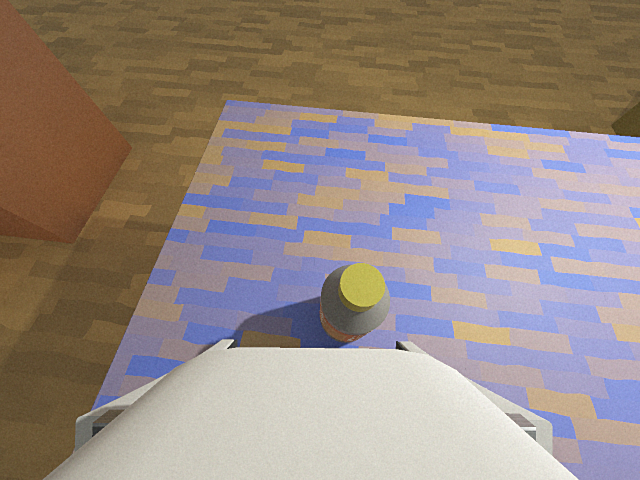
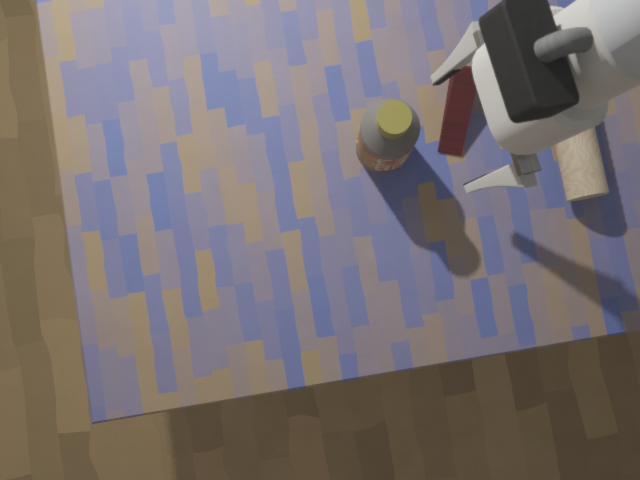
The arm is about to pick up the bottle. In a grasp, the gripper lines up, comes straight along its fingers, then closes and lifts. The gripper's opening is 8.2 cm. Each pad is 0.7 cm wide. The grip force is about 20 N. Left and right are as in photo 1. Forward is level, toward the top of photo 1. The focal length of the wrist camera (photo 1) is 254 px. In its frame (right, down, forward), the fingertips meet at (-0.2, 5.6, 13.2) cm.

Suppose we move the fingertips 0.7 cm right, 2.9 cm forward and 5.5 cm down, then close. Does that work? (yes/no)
no

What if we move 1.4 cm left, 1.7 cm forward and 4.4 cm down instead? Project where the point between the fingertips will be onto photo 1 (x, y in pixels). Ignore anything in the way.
(296, 324)

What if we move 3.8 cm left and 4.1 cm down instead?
(259, 351)

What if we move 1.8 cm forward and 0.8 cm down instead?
(316, 314)

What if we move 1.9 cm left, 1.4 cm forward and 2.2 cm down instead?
(285, 325)
